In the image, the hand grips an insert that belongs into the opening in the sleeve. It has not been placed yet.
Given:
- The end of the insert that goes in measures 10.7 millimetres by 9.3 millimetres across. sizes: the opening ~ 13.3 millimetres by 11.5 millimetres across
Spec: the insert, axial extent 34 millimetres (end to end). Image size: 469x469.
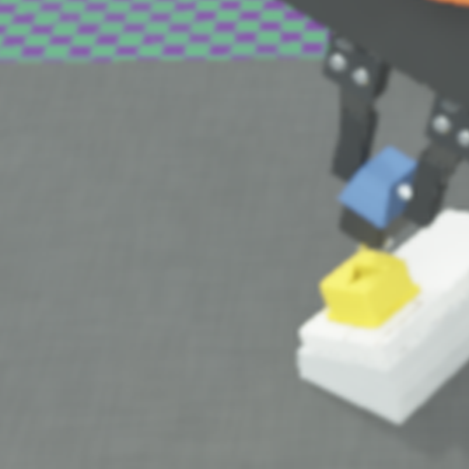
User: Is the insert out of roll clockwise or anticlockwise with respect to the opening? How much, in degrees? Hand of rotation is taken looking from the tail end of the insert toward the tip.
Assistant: Unclear from this view: probably between 36 degrees clockwise and 11 degrees anticlockwise. I'd look again from closer, or from another side.
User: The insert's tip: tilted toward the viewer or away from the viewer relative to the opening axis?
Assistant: Away
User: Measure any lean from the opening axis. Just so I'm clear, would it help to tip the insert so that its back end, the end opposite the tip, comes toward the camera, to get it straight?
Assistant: No
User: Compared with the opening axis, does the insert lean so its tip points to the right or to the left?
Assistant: Left
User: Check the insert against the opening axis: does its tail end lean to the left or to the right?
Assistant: Right
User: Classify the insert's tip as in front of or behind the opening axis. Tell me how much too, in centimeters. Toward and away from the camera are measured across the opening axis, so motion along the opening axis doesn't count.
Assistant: Unclear from this view: probably between 0.10 cm behind and 1.10 cm behind. A closer look or another angle would help.
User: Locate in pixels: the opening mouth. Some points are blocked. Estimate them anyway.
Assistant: (363, 271)
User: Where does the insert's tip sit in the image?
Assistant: (370, 242)
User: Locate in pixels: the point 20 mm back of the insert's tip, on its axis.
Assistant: (381, 198)
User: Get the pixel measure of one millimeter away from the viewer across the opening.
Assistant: 1.5
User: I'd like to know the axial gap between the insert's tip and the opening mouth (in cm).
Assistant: 0.48
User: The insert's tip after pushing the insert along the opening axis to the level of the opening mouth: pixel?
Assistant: (374, 255)
